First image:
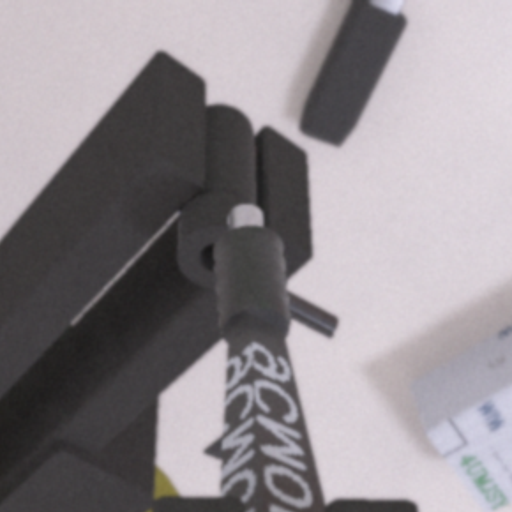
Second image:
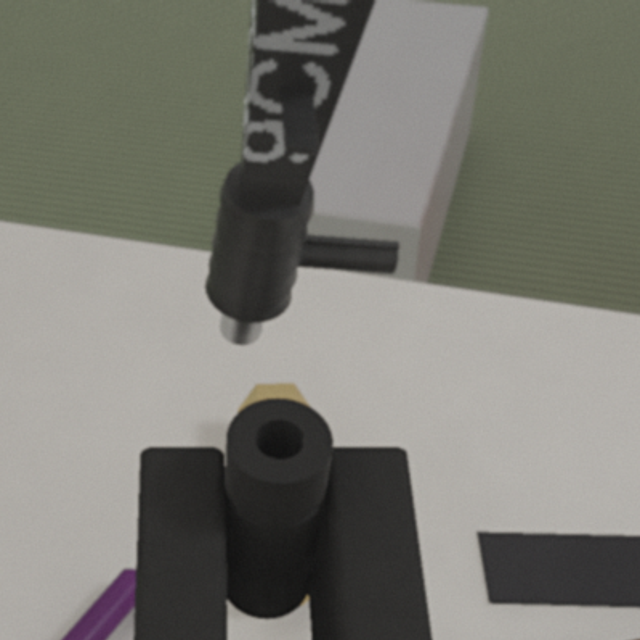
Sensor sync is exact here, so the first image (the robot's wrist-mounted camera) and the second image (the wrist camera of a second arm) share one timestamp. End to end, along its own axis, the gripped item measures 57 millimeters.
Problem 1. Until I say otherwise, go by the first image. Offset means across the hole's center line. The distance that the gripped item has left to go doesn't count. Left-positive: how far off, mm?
-3 mm

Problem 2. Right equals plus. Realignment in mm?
-3 mm

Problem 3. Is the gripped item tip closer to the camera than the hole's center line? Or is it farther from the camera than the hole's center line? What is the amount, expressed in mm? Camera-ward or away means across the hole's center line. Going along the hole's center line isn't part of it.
Closer, 9 mm

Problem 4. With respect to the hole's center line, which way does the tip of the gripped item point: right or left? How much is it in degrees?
Left, 3 degrees

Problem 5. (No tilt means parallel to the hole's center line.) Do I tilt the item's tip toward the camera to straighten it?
No.

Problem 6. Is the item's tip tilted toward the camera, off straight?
Yes.

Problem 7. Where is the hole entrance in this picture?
(217, 257)

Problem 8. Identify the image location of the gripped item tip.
(245, 216)

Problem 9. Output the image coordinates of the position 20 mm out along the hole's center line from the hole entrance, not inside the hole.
(216, 385)

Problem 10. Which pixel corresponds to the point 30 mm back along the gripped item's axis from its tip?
(266, 447)

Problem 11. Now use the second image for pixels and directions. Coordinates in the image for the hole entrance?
(279, 439)

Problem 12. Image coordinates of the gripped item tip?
(240, 329)

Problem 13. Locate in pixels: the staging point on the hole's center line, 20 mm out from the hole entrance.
(297, 262)

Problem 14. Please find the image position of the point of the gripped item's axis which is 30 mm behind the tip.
(304, 16)

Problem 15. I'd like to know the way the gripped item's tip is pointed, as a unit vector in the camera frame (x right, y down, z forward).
[-0.11, 0.55, 0.83]

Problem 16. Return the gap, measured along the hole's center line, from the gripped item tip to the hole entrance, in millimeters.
4 mm

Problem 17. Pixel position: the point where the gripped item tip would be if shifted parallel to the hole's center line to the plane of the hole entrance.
(238, 361)

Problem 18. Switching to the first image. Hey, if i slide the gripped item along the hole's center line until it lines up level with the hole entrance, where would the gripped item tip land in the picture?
(244, 193)

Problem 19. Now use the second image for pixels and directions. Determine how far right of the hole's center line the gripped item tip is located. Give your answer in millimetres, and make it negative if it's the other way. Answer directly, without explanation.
-4
